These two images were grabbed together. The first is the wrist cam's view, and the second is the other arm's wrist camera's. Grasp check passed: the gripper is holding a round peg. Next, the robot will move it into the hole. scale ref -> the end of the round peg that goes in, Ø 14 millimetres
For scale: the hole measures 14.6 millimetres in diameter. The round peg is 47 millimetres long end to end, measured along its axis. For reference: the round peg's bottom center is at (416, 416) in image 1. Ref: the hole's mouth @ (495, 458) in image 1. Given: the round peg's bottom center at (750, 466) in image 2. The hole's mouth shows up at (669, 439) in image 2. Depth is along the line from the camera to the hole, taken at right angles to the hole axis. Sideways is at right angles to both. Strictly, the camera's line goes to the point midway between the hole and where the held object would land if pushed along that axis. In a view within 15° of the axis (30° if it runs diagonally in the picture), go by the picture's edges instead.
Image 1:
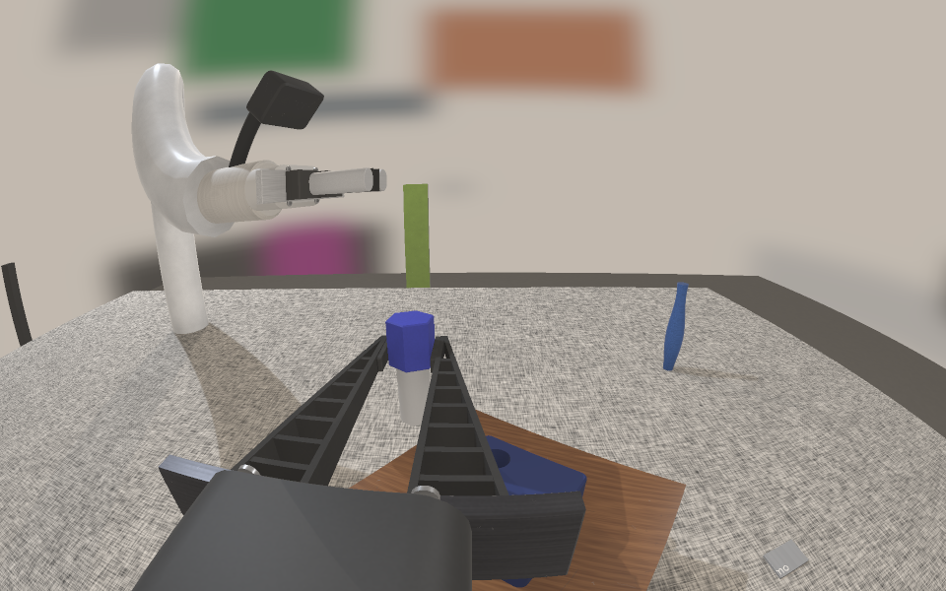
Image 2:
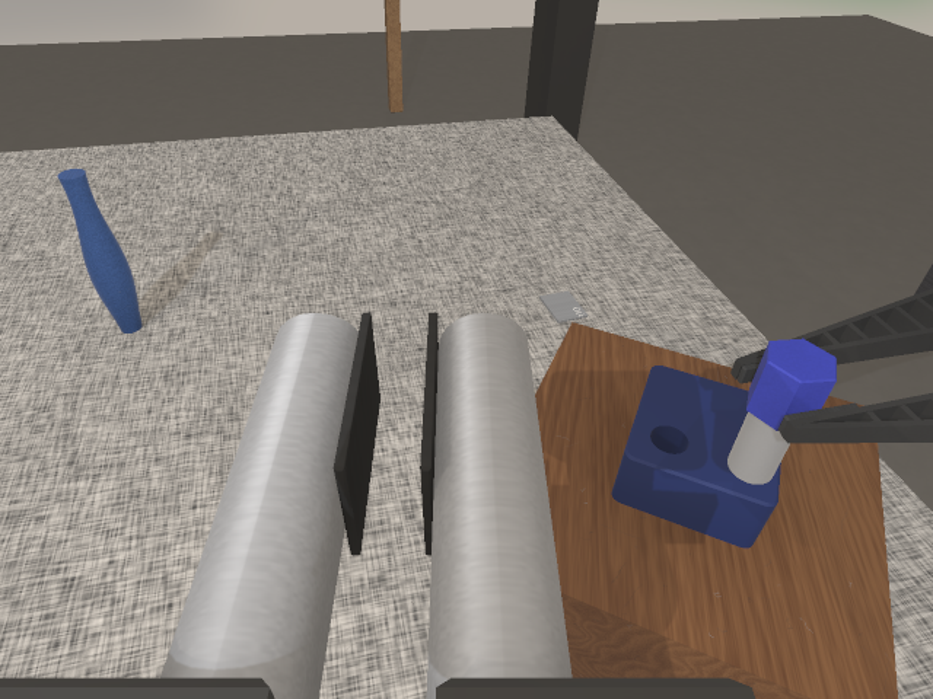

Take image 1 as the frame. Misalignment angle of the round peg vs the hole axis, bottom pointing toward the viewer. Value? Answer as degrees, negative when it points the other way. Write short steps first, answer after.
Bottom at (416, 416)
30 mm back along its center line: (412, 355)
If it were straight, that would be at (411, 356)
The difference has a component of 0.8 px away from the viewer
At about 1.09 px/mm, that's 0.8 / 1.09 = 0.7 mm
Its back end leans asin(0.7 / 30) = 1° that way, so its bottom points toward the viewer
So: 1
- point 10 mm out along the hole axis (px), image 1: (496, 442)
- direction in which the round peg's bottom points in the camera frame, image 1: [0.00, 0.96, 0.27]
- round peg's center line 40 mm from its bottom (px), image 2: (793, 376)
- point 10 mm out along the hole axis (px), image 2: (675, 422)
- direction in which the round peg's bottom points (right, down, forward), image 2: [0.00, 0.76, 0.65]
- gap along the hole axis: 26.6 mm
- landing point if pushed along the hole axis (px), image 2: (725, 515)
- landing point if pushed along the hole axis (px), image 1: (420, 461)
